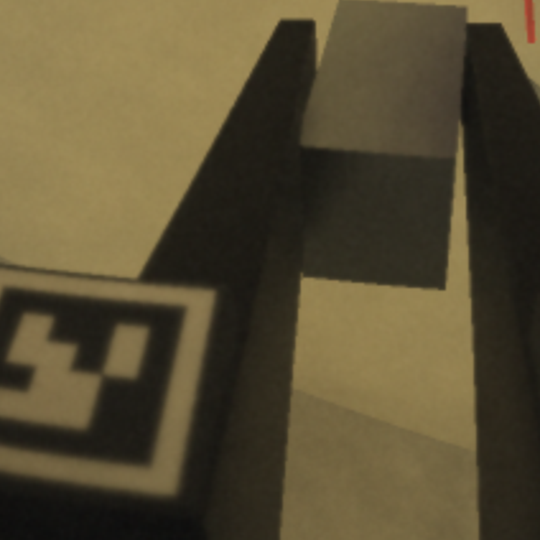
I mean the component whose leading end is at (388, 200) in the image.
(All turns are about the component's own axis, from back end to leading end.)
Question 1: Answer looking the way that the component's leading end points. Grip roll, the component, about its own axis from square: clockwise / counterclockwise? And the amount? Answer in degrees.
Clockwise, 6°
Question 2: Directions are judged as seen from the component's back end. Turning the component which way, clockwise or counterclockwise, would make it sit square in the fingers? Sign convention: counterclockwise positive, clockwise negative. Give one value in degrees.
6
